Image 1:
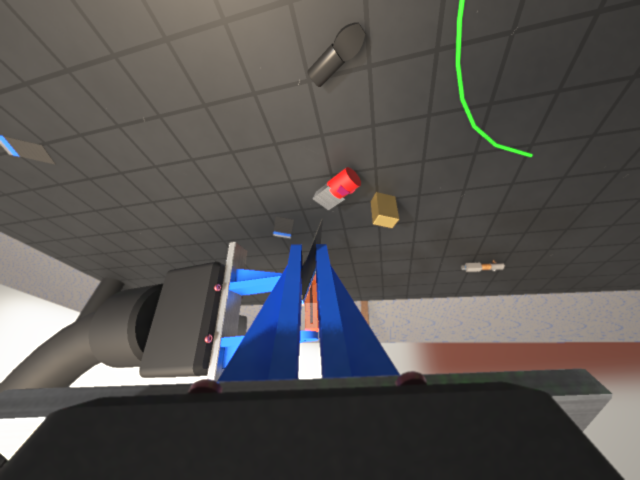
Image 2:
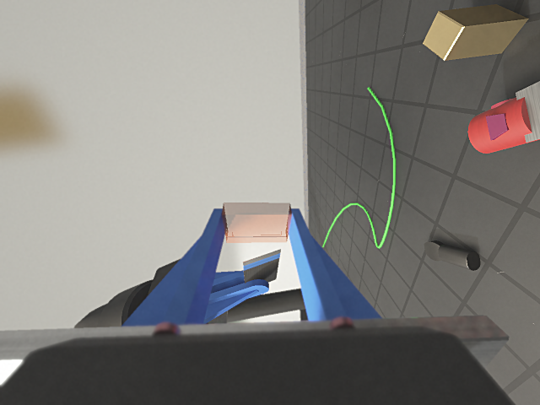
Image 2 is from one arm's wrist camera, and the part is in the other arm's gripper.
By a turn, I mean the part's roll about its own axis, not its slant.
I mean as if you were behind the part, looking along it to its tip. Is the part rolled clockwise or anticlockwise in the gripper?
Clockwise

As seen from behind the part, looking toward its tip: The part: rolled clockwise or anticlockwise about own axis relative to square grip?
Clockwise
